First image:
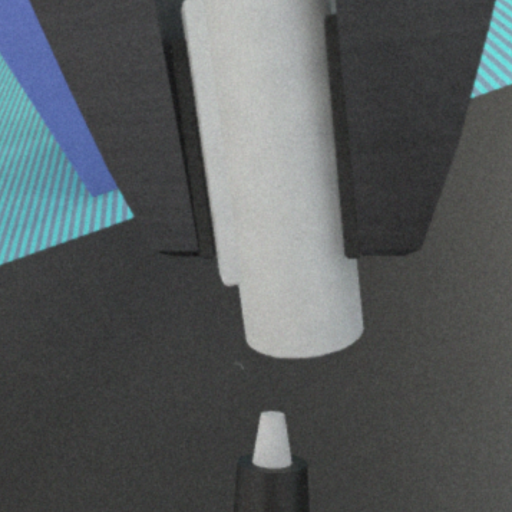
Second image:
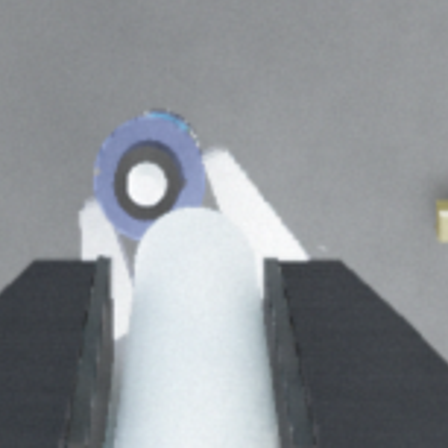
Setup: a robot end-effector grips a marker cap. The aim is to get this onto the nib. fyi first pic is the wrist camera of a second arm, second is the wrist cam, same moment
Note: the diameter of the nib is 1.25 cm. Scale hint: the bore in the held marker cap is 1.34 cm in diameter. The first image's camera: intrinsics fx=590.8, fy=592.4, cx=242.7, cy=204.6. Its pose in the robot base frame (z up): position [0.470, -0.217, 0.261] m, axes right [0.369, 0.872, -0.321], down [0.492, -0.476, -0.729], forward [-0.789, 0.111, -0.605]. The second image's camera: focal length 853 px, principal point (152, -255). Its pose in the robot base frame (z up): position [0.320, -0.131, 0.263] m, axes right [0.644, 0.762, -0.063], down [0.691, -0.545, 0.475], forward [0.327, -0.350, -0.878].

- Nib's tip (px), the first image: (272, 413)
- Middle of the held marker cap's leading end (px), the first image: (304, 332)
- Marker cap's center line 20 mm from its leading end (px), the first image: (288, 199)
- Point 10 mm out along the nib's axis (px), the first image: (273, 350)
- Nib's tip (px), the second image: (144, 188)
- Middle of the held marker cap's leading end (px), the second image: (196, 268)
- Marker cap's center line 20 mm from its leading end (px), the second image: (196, 367)
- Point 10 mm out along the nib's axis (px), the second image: (141, 195)
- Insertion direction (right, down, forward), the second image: [0.03, 0.38, 0.92]
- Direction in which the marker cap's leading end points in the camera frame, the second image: [0.05, 0.03, 1.00]
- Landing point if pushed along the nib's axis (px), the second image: (194, 251)
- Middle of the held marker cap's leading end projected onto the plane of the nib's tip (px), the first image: (303, 431)

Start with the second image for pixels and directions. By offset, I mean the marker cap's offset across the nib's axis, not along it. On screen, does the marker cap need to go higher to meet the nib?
Yes

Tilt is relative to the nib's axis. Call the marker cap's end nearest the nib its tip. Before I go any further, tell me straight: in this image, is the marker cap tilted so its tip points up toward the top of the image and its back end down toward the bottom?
Yes

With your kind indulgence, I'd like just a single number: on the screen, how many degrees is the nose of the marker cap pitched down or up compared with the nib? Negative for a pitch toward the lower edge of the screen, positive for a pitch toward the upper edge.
+21°

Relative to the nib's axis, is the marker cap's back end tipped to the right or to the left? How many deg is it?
Left, 1°
